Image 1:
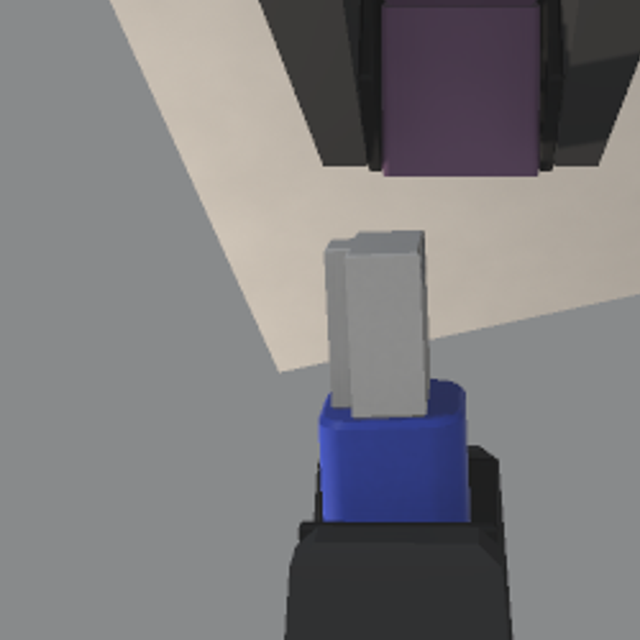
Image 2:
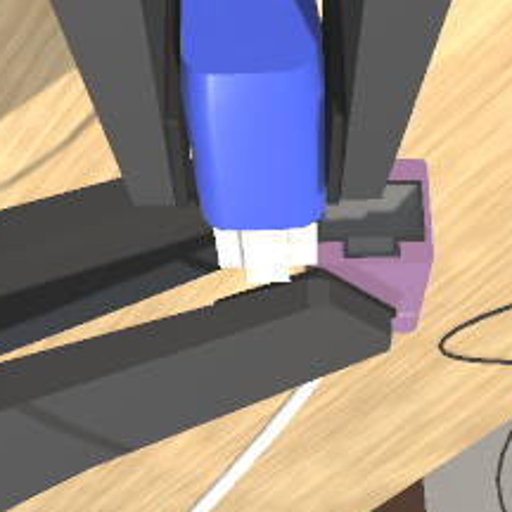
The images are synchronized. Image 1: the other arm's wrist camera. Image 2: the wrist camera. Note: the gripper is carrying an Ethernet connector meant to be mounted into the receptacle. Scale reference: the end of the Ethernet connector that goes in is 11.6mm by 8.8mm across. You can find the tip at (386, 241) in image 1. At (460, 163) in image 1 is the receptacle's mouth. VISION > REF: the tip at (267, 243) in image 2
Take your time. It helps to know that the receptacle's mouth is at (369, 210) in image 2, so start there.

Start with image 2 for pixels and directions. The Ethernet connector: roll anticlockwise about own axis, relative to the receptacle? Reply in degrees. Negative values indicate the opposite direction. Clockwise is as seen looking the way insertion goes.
1

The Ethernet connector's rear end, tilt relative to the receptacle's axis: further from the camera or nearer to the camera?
Further

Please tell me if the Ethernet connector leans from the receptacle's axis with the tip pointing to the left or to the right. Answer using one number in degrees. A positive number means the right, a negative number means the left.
2

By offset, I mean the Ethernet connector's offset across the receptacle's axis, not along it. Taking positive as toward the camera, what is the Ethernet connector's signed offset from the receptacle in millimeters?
+8 mm

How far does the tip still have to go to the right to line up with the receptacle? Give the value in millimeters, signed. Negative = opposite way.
12

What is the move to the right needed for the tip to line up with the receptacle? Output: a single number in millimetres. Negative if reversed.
12
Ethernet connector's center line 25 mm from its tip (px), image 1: (398, 502)
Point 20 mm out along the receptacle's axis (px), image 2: (380, 130)
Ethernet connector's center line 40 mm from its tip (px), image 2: (250, 47)
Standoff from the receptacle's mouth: 5 mm
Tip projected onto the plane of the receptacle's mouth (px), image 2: (268, 260)
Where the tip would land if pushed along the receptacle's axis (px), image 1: (385, 187)
